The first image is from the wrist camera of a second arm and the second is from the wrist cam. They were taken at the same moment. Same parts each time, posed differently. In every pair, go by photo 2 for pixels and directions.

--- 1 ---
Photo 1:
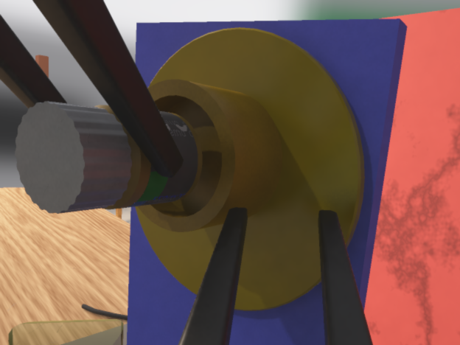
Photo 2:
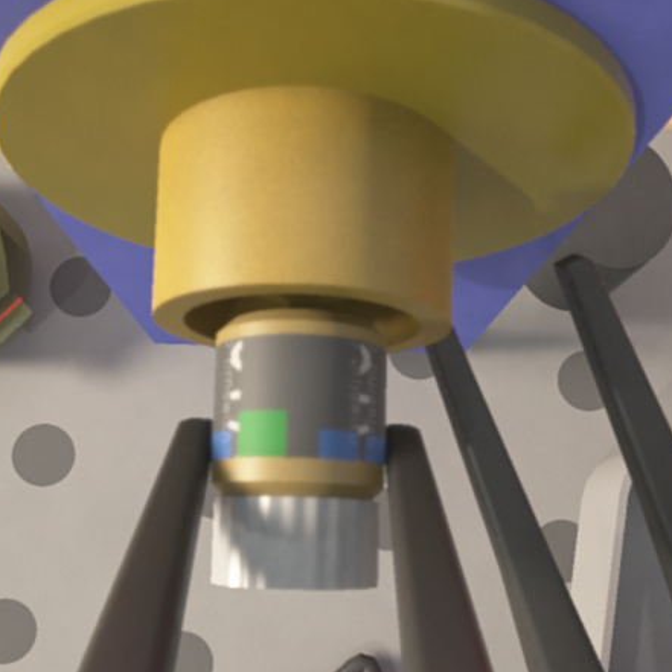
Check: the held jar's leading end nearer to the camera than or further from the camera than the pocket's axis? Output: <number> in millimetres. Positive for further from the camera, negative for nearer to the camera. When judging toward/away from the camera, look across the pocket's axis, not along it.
0.0
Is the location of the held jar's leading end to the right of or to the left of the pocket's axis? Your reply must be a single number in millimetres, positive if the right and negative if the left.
0.0

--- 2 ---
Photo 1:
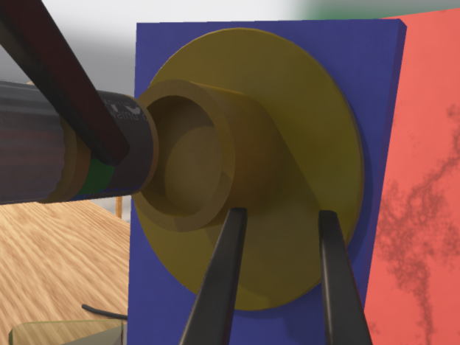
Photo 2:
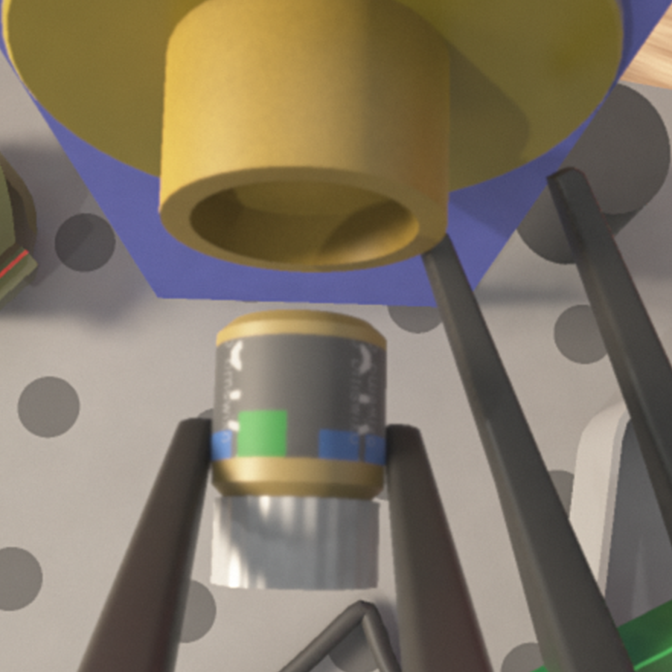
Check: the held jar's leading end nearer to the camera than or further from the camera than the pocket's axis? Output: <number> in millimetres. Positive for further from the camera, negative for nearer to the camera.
-3.1
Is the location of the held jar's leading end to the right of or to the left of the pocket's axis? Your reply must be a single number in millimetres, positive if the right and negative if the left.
0.2

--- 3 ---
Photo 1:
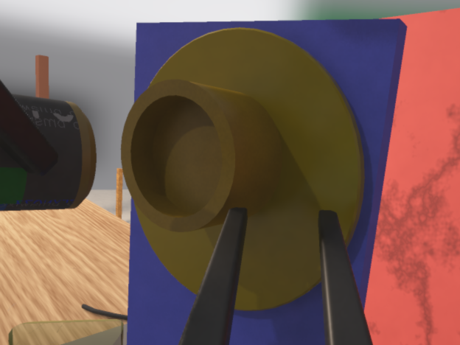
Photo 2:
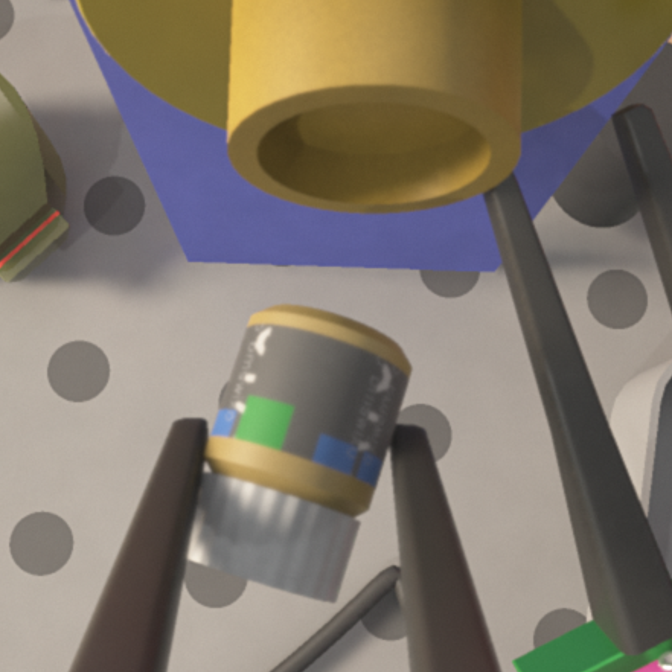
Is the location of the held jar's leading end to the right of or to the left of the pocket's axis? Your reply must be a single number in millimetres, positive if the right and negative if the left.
-5.0
